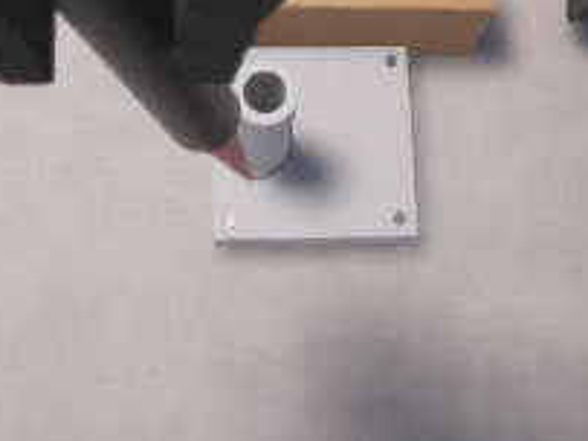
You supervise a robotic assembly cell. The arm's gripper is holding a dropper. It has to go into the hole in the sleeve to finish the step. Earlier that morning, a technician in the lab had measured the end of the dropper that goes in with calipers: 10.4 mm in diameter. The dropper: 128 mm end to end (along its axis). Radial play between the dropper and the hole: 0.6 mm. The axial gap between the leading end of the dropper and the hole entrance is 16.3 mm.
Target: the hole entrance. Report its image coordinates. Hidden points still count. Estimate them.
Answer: (264, 91)
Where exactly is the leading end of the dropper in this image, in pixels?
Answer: (248, 177)
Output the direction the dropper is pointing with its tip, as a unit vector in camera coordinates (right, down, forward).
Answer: [0.20, 0.31, 0.93]
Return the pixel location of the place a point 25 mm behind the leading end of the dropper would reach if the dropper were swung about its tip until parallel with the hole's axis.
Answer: (250, 151)
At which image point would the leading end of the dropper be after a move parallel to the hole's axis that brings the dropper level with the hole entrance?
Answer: (247, 191)
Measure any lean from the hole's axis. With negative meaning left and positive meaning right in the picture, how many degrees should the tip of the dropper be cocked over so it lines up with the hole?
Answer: -10°
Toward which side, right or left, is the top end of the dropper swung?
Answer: left
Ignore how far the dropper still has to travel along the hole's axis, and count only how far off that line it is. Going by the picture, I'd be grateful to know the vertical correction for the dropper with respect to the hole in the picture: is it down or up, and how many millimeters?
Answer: Up, 26.1 mm
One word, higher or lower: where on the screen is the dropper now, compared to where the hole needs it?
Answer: lower
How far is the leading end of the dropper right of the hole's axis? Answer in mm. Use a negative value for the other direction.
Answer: -4.7
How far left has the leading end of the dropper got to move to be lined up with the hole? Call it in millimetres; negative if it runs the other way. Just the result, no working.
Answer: -4.7
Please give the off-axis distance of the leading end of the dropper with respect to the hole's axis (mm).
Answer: 26.6
